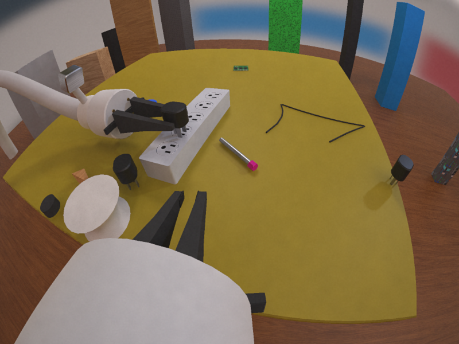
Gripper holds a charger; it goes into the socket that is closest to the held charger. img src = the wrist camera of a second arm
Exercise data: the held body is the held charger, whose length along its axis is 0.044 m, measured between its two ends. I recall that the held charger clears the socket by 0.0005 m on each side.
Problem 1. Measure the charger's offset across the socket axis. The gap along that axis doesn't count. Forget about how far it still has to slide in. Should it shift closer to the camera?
No

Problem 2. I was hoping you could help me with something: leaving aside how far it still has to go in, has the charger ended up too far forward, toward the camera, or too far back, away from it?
forward

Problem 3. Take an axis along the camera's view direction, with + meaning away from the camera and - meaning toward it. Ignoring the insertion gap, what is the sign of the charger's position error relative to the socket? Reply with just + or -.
-

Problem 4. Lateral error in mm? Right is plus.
-4 mm

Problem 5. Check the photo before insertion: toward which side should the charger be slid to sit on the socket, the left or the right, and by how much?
The right, 4 mm

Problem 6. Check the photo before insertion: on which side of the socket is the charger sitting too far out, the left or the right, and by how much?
The left, 4 mm
